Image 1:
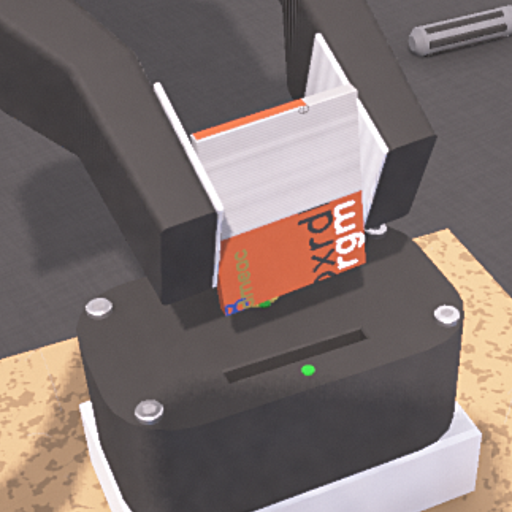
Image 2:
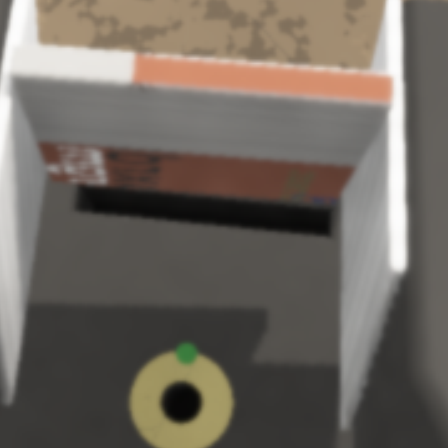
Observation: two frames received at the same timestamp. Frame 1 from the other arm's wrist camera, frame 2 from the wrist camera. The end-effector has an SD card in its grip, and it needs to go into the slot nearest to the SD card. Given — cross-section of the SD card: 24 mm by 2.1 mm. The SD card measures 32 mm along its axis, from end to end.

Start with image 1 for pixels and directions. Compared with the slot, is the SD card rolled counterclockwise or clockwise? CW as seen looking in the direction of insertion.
Counterclockwise
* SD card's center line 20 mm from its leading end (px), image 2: (199, 122)
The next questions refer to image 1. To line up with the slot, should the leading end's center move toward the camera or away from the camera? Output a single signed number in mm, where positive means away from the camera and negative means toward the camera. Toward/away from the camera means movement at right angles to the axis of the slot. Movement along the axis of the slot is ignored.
-0.1
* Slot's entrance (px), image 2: (202, 209)
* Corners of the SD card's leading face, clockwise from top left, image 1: (220, 309), (359, 256), (365, 263), (226, 317)
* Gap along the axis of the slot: 14.4 mm
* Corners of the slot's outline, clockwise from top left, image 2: (77, 183), (333, 208), (330, 236), (73, 210)
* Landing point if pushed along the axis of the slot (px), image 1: (296, 353)
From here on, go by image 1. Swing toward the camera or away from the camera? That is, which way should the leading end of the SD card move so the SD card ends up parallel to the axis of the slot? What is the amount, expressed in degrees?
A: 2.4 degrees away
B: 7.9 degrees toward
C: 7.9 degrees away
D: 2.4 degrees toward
D
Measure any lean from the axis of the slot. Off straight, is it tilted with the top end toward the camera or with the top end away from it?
Top toward
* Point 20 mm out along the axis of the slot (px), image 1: (293, 257)
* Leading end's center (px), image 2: (194, 180)
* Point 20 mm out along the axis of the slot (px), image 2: (191, 165)
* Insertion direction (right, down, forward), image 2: [0.06, 0.15, 0.99]
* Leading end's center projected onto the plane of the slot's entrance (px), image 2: (202, 210)
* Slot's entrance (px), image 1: (296, 353)
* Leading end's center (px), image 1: (294, 286)
